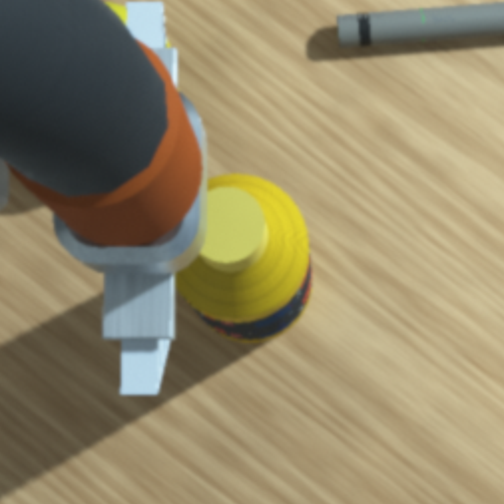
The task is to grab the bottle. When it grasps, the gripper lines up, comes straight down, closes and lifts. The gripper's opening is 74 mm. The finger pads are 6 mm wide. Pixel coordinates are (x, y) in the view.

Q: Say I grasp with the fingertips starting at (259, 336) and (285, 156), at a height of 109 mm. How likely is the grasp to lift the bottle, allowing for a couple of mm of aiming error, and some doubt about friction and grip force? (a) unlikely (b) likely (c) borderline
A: c
